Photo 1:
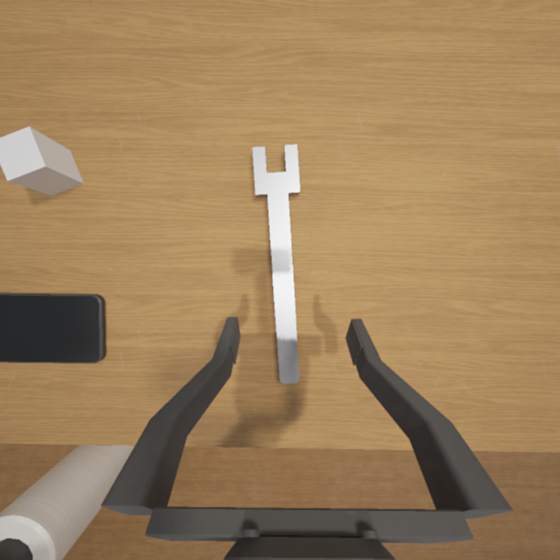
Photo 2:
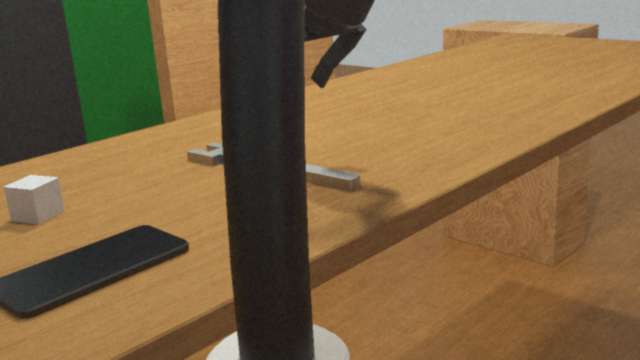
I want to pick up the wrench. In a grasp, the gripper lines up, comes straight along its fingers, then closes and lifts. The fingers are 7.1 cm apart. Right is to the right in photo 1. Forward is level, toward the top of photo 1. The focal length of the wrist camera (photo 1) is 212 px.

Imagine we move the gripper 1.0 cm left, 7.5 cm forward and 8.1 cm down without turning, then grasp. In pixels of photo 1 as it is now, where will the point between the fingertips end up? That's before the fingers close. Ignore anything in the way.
(279, 233)

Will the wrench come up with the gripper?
No.
